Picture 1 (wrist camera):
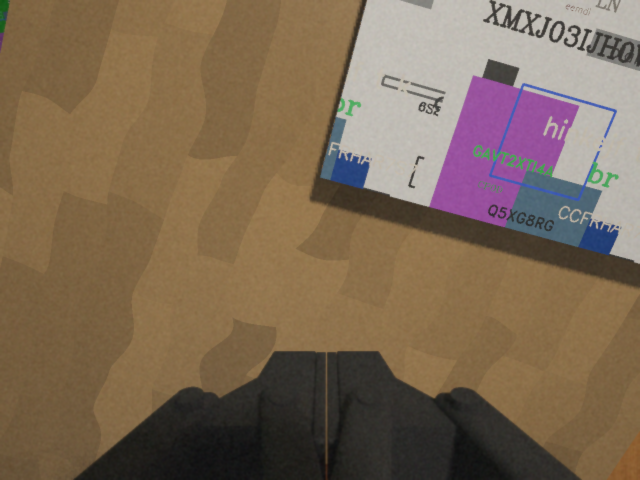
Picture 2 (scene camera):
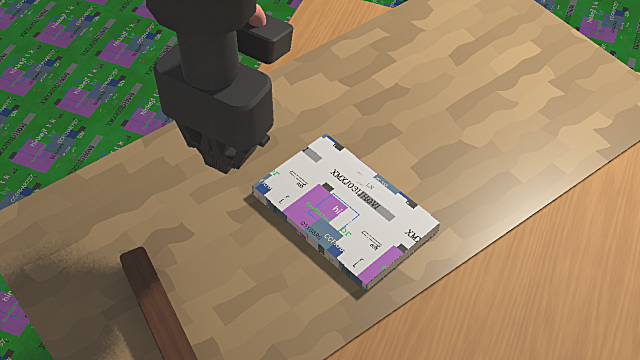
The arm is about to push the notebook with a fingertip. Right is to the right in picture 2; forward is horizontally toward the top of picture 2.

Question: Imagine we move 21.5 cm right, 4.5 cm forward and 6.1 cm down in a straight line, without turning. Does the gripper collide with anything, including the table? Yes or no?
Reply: No
